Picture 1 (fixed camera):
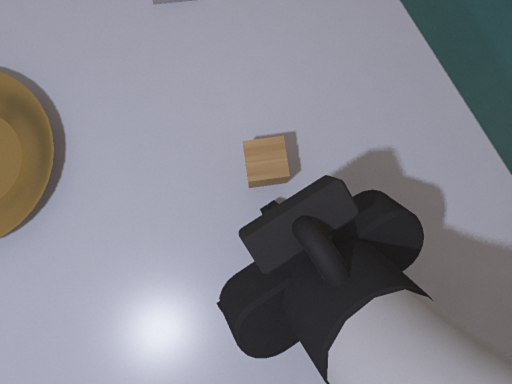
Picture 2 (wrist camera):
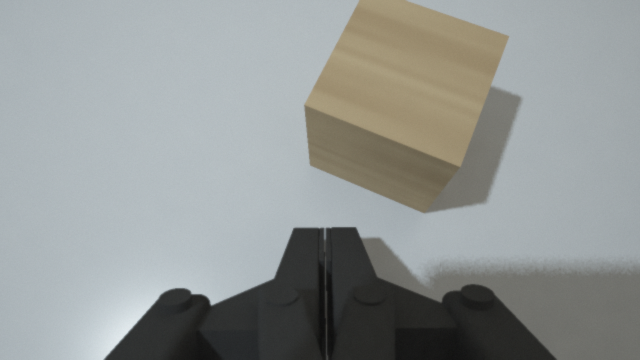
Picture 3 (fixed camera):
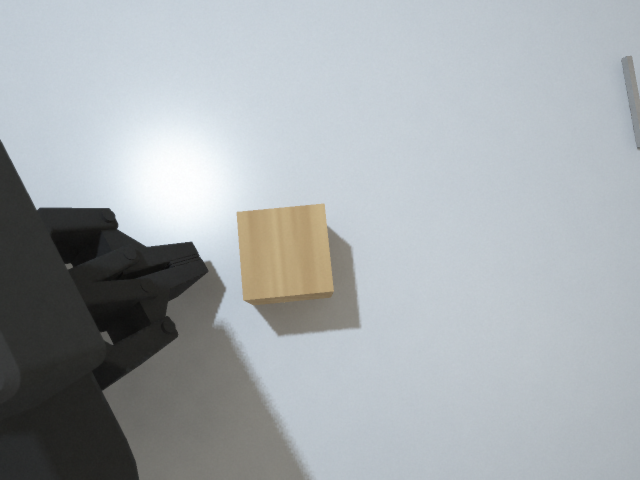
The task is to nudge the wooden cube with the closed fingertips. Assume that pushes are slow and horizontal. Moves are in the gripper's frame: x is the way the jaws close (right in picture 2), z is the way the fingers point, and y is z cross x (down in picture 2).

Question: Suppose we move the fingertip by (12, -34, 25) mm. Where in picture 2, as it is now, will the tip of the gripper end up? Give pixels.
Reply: (372, 103)

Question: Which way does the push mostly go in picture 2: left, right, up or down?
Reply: up

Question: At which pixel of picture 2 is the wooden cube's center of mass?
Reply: (397, 108)

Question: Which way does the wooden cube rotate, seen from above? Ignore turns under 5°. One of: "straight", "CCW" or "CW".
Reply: CW

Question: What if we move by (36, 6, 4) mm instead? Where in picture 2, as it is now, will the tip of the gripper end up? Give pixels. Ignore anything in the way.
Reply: (483, 285)
